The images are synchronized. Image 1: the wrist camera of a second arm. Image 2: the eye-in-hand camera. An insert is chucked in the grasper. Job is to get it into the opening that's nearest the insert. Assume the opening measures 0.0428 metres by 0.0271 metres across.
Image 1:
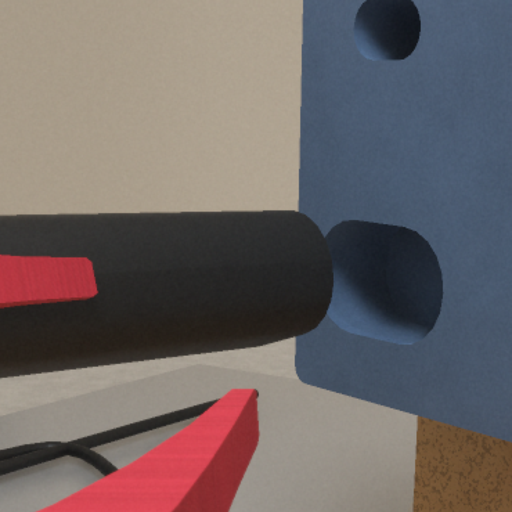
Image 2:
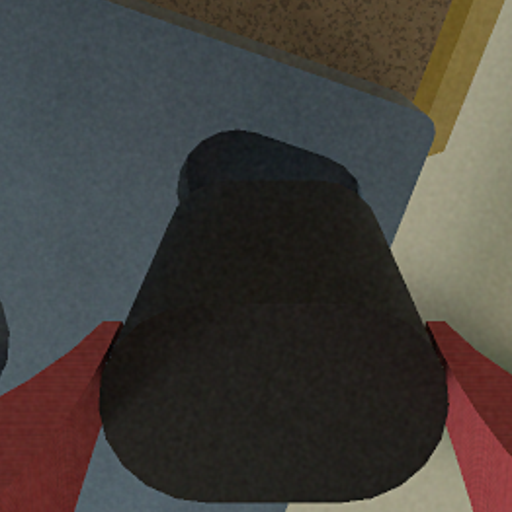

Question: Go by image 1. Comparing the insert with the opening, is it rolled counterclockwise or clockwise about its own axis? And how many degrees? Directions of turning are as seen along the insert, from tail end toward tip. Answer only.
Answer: counterclockwise, 19°
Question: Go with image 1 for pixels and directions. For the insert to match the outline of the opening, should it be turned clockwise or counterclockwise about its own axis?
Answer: clockwise
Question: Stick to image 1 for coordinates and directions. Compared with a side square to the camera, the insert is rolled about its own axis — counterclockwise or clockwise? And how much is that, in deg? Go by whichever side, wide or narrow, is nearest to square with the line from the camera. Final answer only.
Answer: counterclockwise, 9°
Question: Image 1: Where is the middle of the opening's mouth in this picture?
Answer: (376, 281)
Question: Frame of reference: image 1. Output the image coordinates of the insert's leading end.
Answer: (269, 280)
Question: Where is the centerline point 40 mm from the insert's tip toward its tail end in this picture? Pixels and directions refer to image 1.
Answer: (102, 292)
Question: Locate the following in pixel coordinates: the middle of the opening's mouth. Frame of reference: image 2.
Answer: (271, 202)
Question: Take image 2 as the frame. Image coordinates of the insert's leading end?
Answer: (273, 247)
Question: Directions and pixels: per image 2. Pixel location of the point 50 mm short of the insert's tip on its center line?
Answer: (273, 335)
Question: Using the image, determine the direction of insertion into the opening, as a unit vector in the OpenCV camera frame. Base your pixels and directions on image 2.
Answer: [0.00, -0.35, 0.94]
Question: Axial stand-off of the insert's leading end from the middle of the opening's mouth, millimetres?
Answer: 30.7 mm
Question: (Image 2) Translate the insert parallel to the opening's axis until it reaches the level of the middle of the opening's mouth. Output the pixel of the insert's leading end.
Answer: (273, 211)
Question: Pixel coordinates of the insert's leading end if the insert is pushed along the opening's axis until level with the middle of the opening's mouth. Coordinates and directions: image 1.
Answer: (373, 273)
